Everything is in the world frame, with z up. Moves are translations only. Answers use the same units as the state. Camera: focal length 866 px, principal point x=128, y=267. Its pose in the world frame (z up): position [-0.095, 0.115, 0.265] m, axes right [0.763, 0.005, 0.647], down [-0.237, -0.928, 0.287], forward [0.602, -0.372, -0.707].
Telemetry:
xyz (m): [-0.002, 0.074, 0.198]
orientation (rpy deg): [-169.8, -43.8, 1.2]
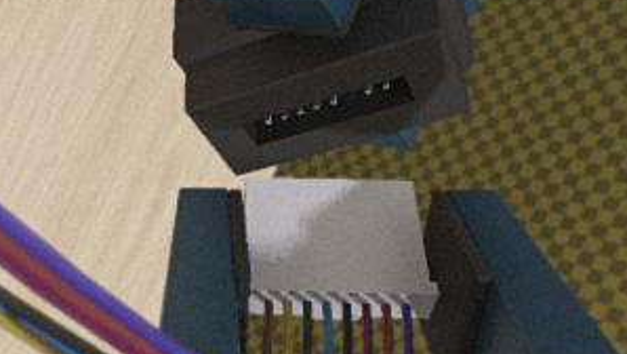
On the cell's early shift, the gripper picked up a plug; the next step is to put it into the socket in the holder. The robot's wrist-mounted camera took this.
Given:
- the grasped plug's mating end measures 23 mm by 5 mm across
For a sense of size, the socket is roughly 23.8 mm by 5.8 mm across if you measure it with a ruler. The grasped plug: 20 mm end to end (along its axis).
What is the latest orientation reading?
[-169.8, -43.8, 1.2]
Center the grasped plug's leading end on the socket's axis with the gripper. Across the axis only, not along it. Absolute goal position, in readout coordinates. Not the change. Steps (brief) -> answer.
Now at [-0.002, 0.074, 0.198]
Move by [-0.002, 0.004, 0.002]
x: -0.002 - 0.002 = -0.004
y: 0.074 + 0.004 = 0.078
z: 0.198 + 0.002 = 0.200
Answer: [-0.004, 0.078, 0.200]
